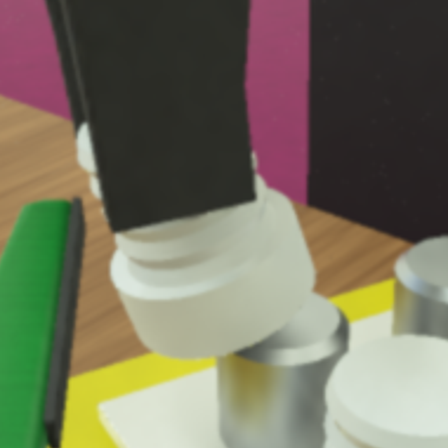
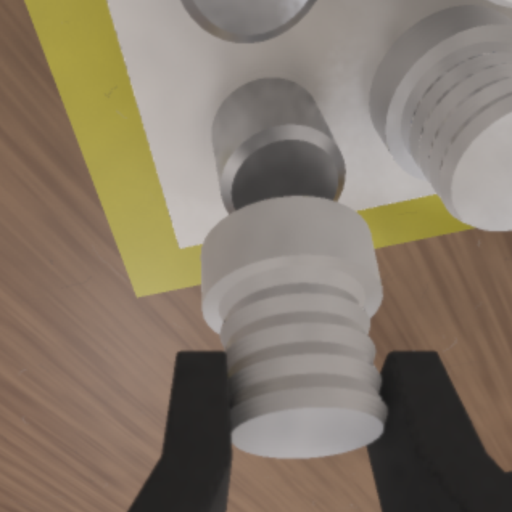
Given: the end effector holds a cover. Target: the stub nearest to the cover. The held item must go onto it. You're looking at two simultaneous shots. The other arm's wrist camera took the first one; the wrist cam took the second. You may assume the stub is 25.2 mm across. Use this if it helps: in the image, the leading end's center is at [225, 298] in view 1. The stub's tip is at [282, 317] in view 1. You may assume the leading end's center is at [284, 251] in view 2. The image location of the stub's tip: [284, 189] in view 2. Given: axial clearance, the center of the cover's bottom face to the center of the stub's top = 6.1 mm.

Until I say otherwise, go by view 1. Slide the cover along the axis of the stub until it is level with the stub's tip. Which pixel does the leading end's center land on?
[225, 326]
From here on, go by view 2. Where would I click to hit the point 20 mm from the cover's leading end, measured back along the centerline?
[294, 338]
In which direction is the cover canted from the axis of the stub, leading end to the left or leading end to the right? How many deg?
right, 8 degrees
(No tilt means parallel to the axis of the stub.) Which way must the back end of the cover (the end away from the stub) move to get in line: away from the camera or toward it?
Toward it
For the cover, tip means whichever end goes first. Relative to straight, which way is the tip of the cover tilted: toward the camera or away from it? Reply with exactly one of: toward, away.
toward
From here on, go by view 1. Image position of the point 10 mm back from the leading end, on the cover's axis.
[207, 254]
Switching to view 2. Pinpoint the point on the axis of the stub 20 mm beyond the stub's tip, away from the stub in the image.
[303, 248]
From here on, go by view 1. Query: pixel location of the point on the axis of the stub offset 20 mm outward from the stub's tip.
[282, 221]
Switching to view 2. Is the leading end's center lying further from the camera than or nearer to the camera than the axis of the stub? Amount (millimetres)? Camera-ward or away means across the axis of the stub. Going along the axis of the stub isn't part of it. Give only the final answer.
further, 10 mm
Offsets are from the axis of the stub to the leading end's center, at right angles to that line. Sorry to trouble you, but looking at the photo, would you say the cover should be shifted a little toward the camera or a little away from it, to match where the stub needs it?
toward
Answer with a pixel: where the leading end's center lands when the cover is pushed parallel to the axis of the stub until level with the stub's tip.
[279, 234]
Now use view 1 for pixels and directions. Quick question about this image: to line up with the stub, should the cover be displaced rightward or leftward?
It should be displaced rightward.
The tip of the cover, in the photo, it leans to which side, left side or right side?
right
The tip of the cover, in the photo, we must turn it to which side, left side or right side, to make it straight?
left
